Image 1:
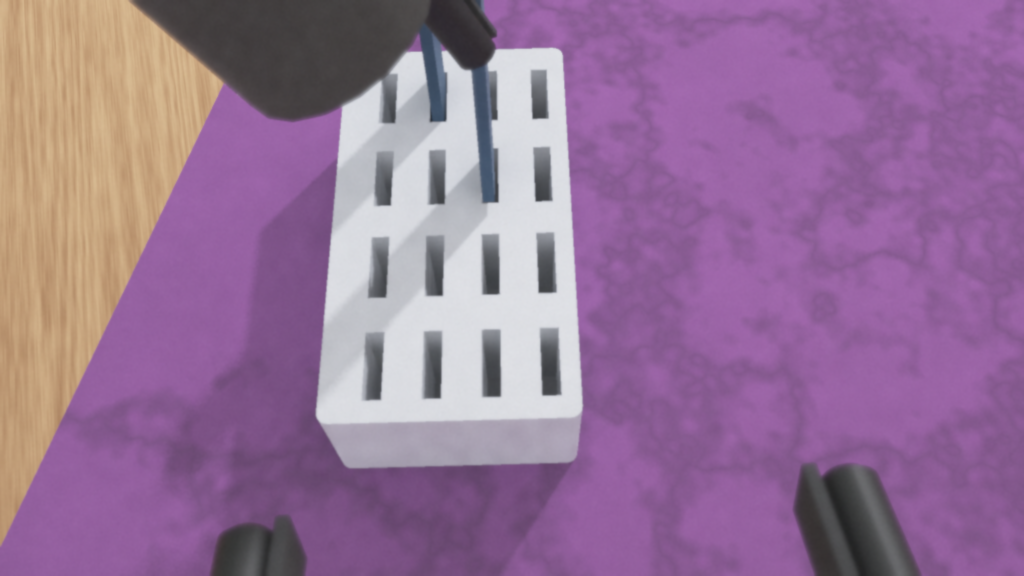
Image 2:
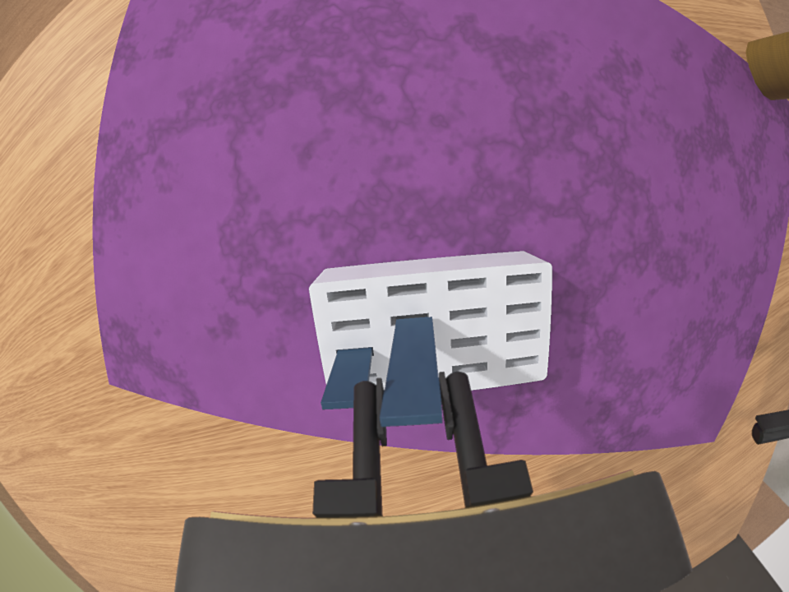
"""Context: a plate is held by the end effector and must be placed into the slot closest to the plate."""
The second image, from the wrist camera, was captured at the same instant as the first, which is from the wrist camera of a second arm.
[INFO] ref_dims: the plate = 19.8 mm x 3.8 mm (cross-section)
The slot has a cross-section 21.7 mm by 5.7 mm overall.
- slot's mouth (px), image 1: [489, 175]
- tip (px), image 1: [488, 177]
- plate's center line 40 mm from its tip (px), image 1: [481, 89]
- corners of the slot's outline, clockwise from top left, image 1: [480, 148], [498, 147], [499, 202], [481, 203]
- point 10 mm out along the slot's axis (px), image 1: [488, 156]
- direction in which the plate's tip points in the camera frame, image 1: [0.02, 0.53, 0.84]
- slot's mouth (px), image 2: [409, 319]
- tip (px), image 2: [414, 321]
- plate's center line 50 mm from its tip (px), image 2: [413, 362]
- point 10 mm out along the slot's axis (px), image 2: [410, 325]
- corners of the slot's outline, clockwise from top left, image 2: [389, 316], [428, 312], [429, 322], [390, 326]
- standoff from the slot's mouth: 2.1 mm
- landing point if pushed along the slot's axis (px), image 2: [414, 319]
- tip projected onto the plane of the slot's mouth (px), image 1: [488, 181]

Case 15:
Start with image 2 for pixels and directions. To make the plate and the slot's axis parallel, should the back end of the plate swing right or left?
right

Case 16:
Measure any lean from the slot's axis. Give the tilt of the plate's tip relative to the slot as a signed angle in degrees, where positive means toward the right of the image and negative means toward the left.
+4°

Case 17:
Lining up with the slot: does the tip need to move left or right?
left

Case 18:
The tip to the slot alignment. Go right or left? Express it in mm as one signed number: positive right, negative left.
-2.5

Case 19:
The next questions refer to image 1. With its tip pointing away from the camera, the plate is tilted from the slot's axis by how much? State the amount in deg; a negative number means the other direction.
-4

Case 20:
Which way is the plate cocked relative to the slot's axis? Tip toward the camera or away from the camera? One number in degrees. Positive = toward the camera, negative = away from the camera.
4
